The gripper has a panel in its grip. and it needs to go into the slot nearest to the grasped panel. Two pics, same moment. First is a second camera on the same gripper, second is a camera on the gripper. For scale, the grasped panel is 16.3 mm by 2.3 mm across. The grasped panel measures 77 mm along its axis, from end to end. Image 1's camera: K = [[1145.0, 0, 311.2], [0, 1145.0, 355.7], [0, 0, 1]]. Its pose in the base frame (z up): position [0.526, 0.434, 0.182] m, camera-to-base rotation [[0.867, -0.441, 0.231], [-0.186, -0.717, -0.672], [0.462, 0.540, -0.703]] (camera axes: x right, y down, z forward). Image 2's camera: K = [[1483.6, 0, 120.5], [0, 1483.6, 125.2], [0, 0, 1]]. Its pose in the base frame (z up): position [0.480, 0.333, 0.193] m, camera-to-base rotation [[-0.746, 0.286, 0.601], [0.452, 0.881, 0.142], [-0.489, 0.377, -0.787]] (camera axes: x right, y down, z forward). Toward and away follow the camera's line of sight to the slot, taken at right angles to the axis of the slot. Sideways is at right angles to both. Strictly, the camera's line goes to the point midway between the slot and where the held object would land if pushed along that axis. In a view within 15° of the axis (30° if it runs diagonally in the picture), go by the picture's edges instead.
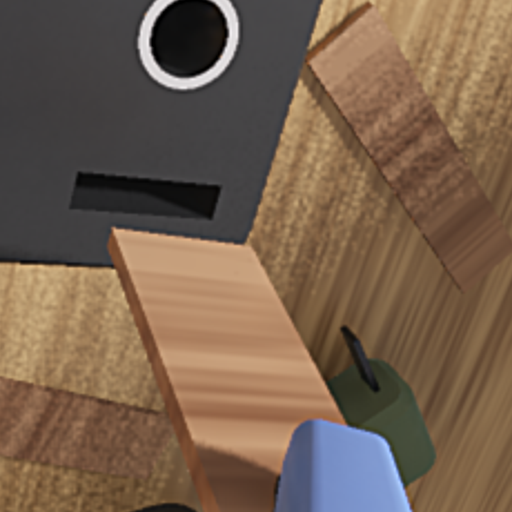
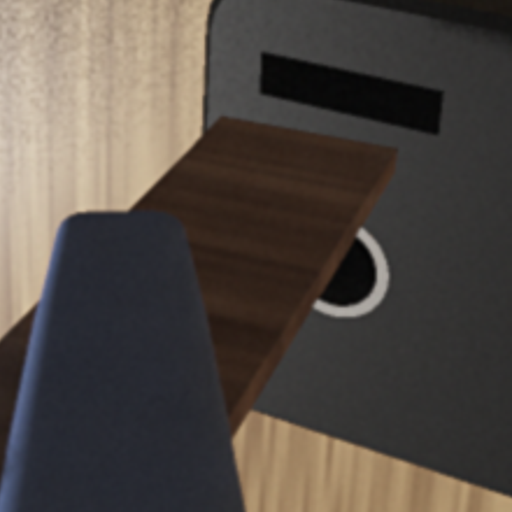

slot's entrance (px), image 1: (148,196)
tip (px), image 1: (180,245)
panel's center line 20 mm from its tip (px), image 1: (230,355)
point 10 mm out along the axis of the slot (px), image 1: (180,236)
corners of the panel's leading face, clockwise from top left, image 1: (112,227), (250,245), (244,262), (106,245)
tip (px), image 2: (307,142)
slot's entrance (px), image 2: (348,92)
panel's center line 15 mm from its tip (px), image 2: (258,204)
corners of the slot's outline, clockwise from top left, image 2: (261,51), (444,91), (438,136), (258,94)
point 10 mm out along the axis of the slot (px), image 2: (307,132)
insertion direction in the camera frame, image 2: [0.49, -0.38, 0.79]
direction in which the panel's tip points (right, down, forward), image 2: [0.37, -0.32, 0.87]
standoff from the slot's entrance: 12.2 mm
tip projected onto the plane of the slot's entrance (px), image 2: (356,94)
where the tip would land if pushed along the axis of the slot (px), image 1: (141,196)
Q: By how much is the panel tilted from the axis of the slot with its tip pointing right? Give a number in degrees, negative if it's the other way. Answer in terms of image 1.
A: +9
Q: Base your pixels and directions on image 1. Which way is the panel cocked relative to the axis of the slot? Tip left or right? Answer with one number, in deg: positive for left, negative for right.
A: -9
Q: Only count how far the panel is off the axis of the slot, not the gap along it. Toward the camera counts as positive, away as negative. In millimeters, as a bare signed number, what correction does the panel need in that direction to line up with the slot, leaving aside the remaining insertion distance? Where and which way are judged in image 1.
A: -0.6
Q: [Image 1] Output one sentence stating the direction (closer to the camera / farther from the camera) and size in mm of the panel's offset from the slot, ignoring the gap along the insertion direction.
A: The panel is 0.6 mm closer to the camera.
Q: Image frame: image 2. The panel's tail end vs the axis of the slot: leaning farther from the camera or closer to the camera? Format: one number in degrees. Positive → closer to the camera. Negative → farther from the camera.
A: +8
